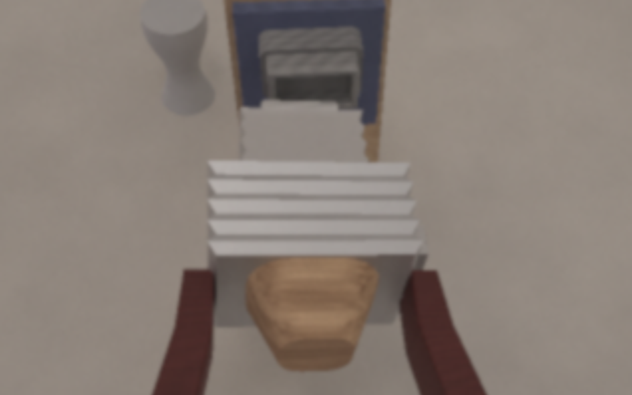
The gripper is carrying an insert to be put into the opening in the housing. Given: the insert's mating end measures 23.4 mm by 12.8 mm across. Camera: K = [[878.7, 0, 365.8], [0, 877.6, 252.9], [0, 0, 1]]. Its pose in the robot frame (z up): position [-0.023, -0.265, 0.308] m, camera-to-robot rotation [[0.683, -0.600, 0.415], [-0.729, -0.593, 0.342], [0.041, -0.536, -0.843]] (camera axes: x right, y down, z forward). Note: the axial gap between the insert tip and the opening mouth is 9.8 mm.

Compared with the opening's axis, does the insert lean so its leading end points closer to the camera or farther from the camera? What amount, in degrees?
1° farther
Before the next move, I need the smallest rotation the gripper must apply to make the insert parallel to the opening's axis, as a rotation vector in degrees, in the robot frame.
[1, -1, 0]
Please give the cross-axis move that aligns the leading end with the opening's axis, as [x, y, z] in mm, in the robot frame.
[4.2, -3.7, -0.7]
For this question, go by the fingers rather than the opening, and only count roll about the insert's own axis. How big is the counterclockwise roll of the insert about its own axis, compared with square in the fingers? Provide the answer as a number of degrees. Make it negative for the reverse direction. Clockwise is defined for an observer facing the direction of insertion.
1
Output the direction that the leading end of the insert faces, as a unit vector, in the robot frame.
[0.66, 0.75, -0.02]
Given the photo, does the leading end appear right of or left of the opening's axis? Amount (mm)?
5.6 mm left
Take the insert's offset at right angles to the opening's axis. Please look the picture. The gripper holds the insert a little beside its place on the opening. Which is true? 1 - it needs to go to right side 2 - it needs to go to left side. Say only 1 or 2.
1
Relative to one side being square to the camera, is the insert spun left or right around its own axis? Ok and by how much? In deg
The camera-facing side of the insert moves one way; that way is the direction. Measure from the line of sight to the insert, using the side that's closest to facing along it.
7° right
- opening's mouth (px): (313, 92)
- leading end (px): (298, 114)
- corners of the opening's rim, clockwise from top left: (275, 79), (351, 75), (350, 104), (277, 108)
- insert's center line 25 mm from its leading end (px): (302, 177)
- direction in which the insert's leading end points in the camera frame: [-0.10, -0.83, 0.55]
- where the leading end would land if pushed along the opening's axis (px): (296, 91)
